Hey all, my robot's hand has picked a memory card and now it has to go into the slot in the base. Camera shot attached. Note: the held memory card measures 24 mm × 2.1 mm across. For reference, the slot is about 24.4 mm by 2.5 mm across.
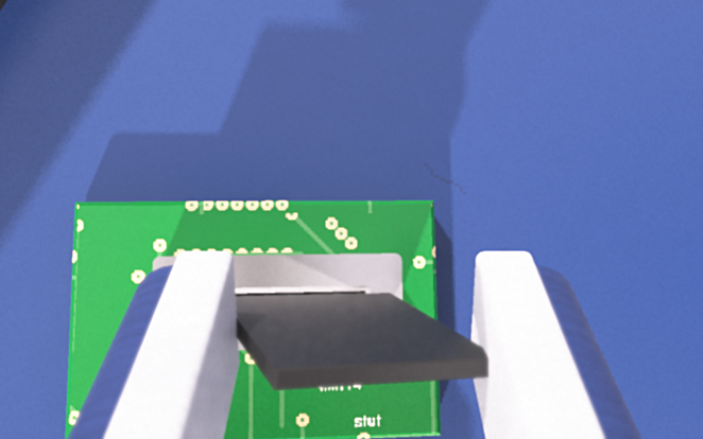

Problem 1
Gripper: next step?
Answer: Swing the memory card's tail end 11.3° left and 10.2° up in the image, pivoting on its leading end. Move the memory card 0.004 m left. Then guide it straight in.
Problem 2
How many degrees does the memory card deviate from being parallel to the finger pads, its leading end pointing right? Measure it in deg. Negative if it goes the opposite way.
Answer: -18.8
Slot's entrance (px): [279, 301]
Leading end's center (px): [306, 301]
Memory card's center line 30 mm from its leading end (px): [385, 367]
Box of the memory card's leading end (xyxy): [218, 292, 389, 312]
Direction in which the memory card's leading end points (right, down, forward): [-0.32, -0.02, 0.95]
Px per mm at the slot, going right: 7.2
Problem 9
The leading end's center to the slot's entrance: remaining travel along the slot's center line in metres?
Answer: Can't tell exactly from nearly end-on: probably 0.000 to 0.010 m. A side view would settle it.
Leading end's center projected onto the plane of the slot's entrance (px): [305, 301]
